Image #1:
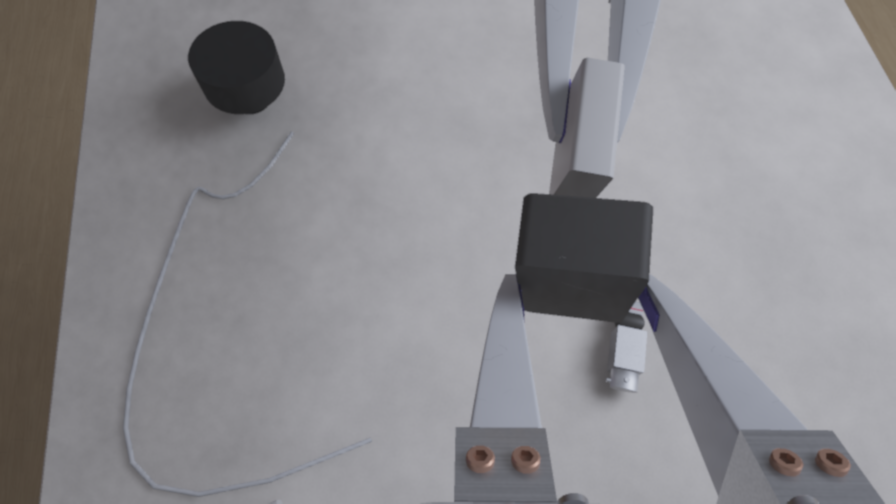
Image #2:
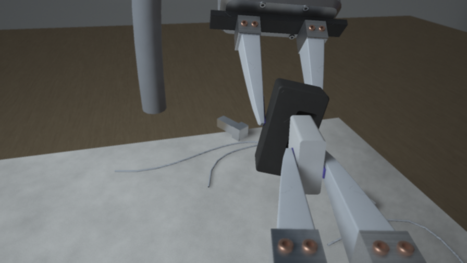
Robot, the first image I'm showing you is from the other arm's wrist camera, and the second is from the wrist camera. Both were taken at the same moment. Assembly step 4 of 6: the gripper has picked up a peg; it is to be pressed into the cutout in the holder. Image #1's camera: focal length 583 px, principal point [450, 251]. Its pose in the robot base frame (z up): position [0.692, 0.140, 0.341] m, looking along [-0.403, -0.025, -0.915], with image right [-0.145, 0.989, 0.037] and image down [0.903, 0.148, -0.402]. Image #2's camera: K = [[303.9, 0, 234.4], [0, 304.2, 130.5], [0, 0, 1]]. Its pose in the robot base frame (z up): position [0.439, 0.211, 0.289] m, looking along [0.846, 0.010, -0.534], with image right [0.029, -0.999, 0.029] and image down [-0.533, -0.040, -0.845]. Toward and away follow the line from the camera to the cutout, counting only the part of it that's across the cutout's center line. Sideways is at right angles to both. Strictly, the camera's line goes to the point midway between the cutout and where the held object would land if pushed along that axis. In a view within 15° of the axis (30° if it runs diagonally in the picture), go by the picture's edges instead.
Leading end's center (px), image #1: [577, 192]
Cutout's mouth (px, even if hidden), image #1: [562, 230]
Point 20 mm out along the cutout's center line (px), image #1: [568, 170]
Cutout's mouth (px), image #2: [300, 134]
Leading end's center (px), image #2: [299, 139]
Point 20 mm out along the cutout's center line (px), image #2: [306, 148]
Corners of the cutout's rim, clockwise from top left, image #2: [297, 110], [318, 114], [302, 157], [283, 153]
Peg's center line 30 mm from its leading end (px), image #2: [308, 162]
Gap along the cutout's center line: 12.3 mm
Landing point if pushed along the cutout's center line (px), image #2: [296, 131]
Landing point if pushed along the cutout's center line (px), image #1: [574, 229]
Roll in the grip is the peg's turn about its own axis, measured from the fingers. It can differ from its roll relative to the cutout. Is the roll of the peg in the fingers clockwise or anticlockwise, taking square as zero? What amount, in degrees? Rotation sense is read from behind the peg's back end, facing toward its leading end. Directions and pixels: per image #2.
0.0°
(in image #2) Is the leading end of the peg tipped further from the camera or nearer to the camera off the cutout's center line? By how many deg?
Further, 1.1°
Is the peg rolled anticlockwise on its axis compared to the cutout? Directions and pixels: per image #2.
Yes
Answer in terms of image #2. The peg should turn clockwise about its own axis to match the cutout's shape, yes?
Yes
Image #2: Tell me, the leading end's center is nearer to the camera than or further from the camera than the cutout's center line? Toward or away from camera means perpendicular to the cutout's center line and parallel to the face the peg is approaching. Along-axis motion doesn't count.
Nearer
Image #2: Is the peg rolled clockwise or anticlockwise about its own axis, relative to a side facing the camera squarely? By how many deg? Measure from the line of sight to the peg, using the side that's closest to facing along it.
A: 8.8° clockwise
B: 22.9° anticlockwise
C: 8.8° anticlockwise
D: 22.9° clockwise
D
